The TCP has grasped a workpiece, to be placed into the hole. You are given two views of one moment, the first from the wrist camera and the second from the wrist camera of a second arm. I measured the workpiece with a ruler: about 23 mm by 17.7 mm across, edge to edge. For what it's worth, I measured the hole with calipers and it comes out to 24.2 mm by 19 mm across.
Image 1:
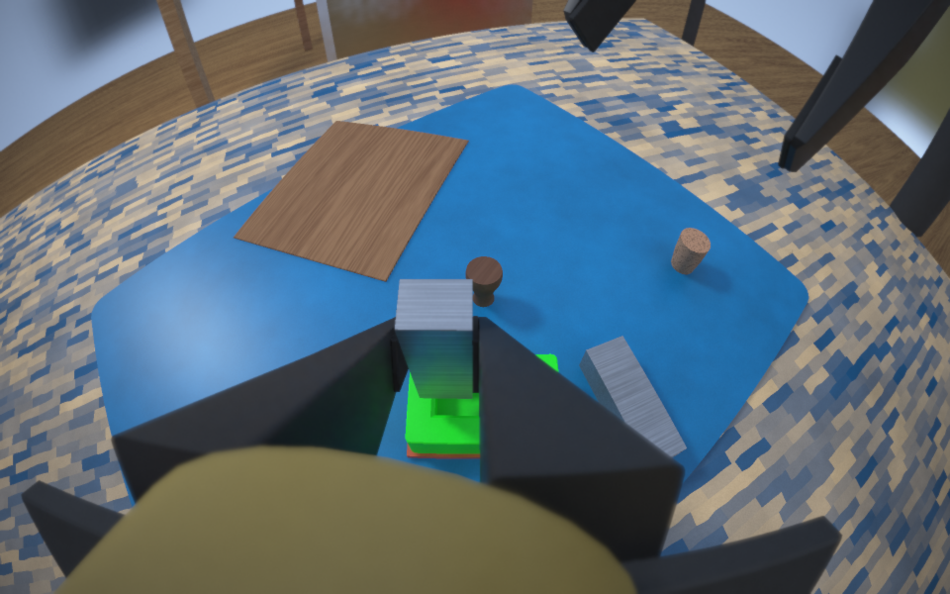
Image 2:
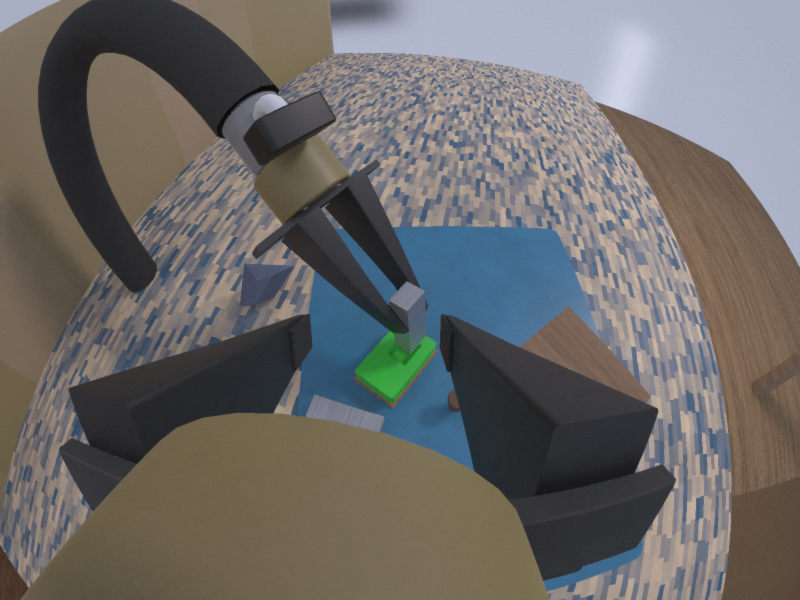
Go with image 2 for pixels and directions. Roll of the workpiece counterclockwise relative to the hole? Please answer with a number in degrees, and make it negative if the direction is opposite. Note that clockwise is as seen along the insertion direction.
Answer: 0

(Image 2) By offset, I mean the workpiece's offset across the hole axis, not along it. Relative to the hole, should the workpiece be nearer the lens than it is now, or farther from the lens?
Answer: Nearer

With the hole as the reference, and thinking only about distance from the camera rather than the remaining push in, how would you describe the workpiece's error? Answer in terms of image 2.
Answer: Further from the camera than the target

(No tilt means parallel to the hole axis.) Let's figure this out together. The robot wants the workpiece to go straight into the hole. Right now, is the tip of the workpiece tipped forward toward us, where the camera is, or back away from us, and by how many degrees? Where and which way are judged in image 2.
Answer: Forward toward us, 2 degrees.

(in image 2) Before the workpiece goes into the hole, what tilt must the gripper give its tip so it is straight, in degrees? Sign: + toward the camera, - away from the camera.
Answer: -2°

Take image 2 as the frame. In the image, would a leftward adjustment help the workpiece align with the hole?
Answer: Yes
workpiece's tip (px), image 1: [446, 379]
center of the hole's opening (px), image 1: [461, 395]
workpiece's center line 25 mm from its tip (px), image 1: [442, 358]
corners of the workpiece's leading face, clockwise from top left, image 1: [421, 360], [472, 361], [472, 398], [419, 398]
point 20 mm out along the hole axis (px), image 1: [460, 377]
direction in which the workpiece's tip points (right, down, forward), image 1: [-0.01, 0.50, 0.86]
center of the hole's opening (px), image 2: [404, 349]
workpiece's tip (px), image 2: [410, 340]
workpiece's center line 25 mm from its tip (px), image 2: [409, 326]
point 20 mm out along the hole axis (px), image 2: [404, 339]
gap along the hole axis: 12 mm
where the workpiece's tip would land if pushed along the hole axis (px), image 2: [410, 346]
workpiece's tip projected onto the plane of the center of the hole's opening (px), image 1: [447, 389]

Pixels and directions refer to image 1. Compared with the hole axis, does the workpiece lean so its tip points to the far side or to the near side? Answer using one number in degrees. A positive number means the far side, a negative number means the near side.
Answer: +5
